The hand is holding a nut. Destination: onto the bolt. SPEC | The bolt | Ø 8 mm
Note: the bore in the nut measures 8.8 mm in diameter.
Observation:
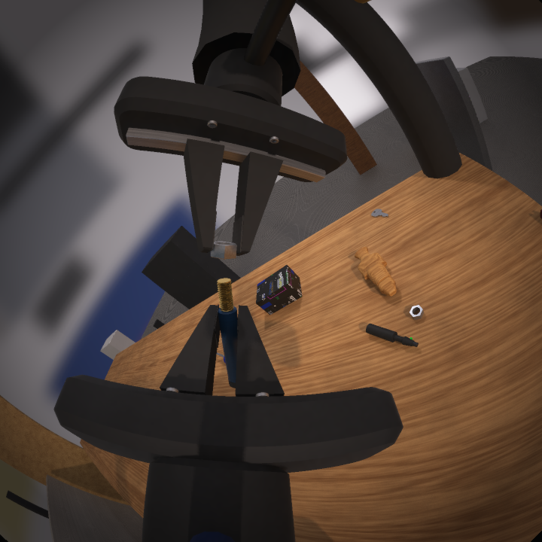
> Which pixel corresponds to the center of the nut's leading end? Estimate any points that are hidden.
[222, 256]
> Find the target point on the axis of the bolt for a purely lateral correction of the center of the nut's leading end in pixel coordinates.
[221, 255]
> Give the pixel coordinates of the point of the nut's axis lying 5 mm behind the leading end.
[223, 246]
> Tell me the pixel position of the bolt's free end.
[224, 280]
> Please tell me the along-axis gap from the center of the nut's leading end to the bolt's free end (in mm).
13.7 mm
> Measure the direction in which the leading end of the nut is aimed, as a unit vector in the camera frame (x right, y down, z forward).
[-0.12, 0.97, 0.22]
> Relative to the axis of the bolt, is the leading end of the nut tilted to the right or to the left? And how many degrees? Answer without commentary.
left, 9°
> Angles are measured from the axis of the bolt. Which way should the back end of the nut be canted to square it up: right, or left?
It should be canted left.
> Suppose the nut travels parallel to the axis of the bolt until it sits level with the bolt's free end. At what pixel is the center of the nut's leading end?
[225, 281]
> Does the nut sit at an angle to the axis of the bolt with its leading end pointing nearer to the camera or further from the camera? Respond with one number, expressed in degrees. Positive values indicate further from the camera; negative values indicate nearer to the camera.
-1
